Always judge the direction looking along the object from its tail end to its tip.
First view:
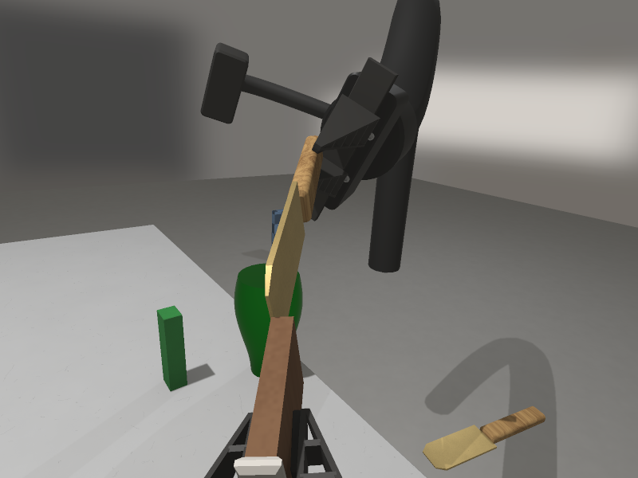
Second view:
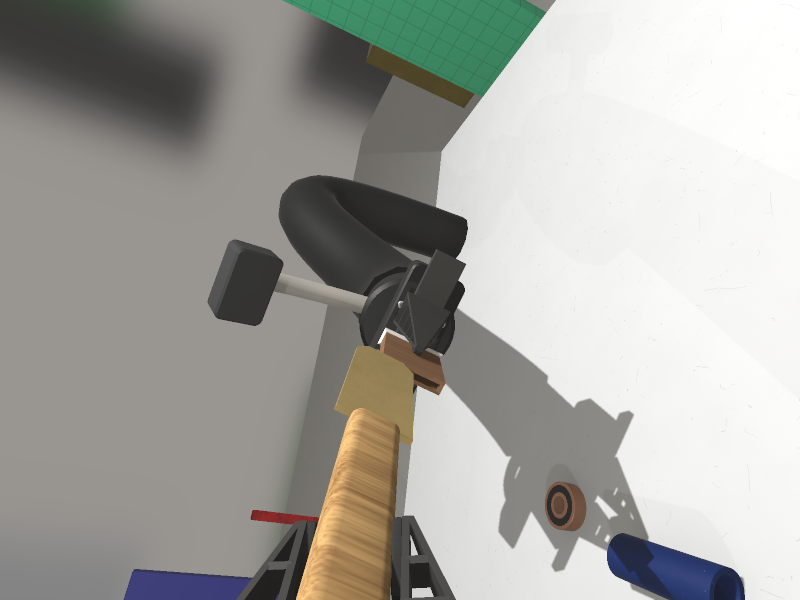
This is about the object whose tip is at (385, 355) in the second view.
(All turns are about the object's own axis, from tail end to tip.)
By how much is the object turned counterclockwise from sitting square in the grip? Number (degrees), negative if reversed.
-31

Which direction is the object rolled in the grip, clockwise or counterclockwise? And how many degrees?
Clockwise, 31 degrees

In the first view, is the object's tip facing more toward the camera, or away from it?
Toward
